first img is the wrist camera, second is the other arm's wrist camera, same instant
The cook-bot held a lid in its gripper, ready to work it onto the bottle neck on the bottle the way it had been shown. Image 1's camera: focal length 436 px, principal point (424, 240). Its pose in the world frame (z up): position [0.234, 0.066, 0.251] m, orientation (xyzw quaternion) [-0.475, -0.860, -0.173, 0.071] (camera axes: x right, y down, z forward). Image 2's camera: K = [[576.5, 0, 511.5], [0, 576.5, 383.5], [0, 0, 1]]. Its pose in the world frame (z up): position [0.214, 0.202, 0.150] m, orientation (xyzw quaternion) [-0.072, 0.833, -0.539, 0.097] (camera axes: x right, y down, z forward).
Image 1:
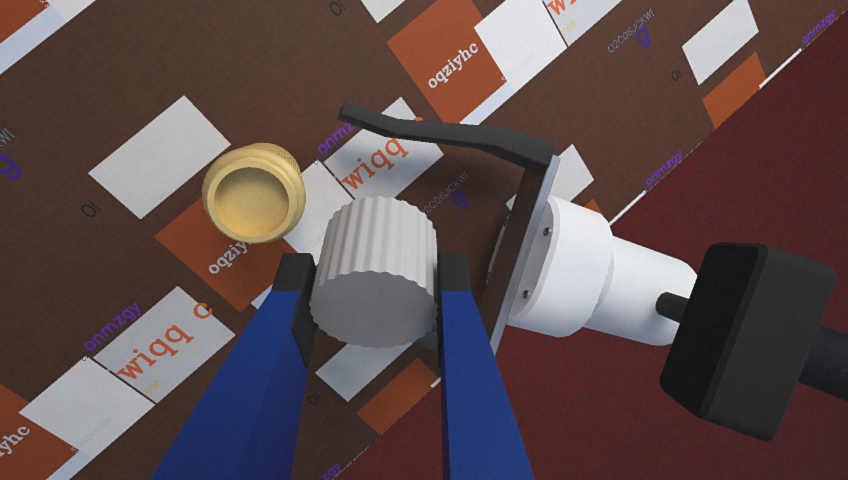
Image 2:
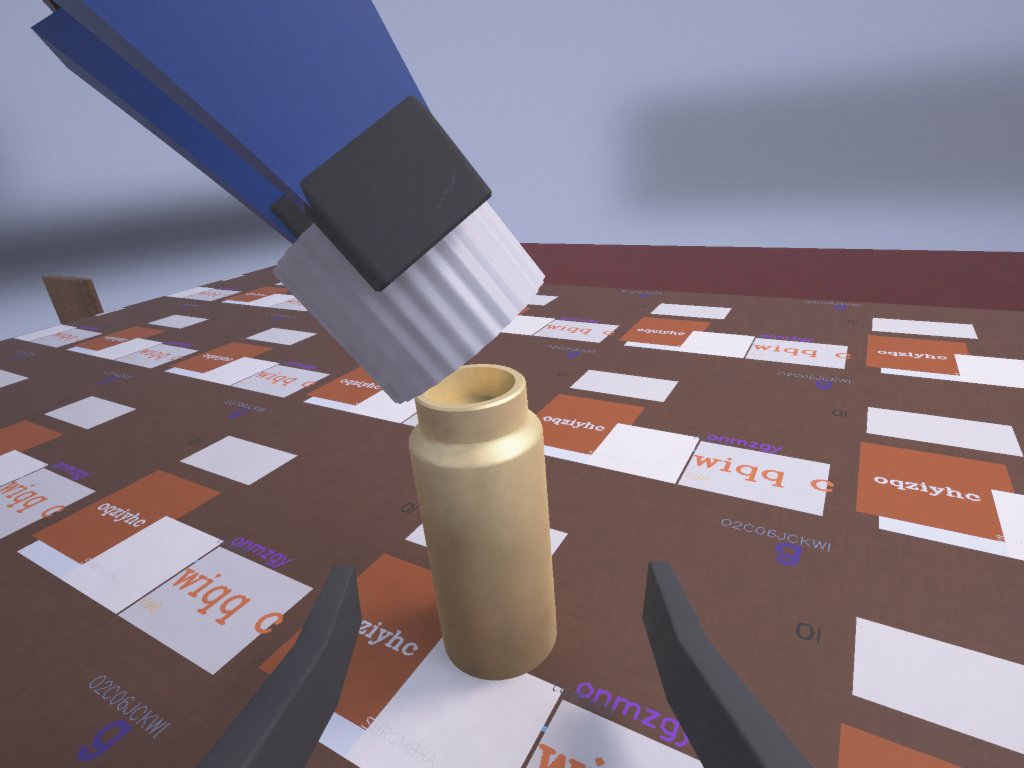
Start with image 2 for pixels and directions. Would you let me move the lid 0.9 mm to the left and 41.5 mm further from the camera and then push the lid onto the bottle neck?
Not yet. Swing the lid's tail end 33.5° to the right and 7.6° nearer to the camera, pivoting on its leading end. Then make that move, and slide it straight on.
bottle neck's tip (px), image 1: (252, 202)
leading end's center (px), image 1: (381, 239)
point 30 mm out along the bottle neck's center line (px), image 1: (244, 218)
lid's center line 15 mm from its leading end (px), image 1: (378, 274)
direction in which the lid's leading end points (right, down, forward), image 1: [0.00, -0.70, 0.72]
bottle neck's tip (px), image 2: (469, 384)
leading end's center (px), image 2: (468, 336)
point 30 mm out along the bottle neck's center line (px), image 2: (455, 273)
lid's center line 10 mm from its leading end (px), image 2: (431, 294)
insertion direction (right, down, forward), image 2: [0.08, 0.91, 0.40]
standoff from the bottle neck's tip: 27.1 mm
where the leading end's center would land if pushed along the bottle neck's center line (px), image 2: (483, 464)
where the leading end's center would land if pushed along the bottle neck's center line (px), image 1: (367, 222)
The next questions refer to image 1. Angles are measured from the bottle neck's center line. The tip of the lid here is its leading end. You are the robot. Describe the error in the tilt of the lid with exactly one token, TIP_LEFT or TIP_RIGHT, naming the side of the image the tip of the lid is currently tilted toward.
TIP_RIGHT
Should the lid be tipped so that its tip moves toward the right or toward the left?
Its tip should move toward the left.
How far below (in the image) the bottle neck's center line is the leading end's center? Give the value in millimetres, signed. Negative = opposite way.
+9.7
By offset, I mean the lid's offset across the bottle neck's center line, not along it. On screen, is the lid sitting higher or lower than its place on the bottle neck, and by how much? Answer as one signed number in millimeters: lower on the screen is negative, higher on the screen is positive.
-9.7 mm
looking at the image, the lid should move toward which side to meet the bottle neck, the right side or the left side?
the left side
